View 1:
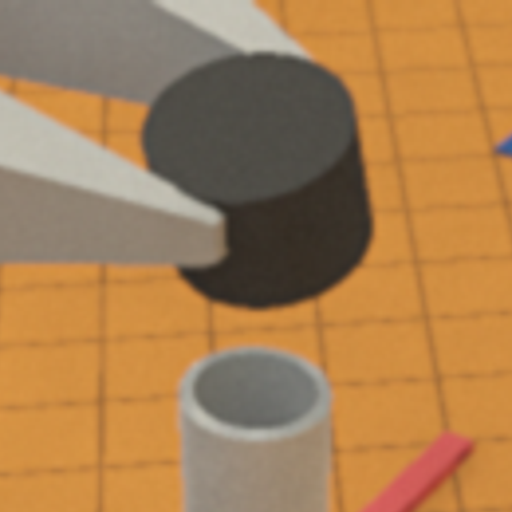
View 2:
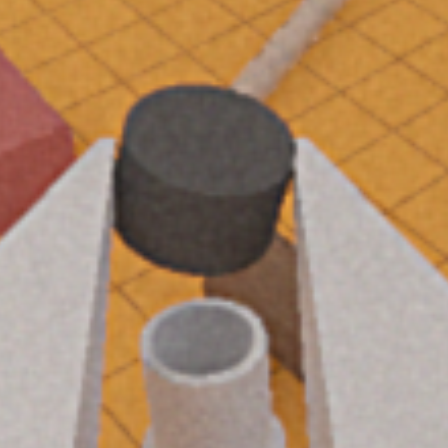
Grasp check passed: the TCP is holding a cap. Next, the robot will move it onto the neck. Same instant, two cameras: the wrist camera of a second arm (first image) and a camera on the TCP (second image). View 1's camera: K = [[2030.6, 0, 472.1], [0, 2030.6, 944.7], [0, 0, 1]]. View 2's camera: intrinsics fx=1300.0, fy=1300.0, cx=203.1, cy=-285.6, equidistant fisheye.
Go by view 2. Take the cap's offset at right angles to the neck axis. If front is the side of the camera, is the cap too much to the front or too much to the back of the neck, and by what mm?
Too much to the back, 2.3 mm.
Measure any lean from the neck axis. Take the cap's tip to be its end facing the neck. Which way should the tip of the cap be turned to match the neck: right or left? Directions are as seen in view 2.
Right
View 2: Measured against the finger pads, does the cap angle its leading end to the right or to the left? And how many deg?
9° left
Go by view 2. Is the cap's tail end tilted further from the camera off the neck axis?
no
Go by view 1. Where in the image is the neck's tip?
[255, 390]
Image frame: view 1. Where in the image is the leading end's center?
[272, 237]
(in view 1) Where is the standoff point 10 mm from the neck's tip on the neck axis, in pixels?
[255, 314]
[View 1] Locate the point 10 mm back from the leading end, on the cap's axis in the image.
[255, 160]
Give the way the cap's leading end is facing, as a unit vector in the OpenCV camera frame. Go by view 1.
[0.08, 0.48, 0.87]
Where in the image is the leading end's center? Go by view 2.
[192, 219]
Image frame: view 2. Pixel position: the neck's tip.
[202, 339]
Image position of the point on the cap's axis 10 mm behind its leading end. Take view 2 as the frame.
[204, 162]
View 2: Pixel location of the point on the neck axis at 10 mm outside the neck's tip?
[197, 288]
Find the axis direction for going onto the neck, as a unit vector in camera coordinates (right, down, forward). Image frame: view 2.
[0.07, 0.95, 0.30]
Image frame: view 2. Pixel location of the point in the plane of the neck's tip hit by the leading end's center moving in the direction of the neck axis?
[203, 328]
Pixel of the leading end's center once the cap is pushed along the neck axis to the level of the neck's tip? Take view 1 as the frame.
[272, 397]
